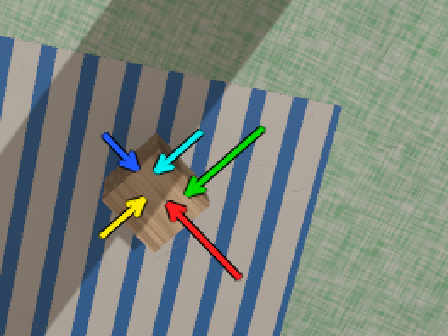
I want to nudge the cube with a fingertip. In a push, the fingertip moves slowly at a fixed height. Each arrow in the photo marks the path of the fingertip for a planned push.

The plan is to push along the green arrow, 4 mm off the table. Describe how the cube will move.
It slides, and turns clockwise by about 30° (seen from above).
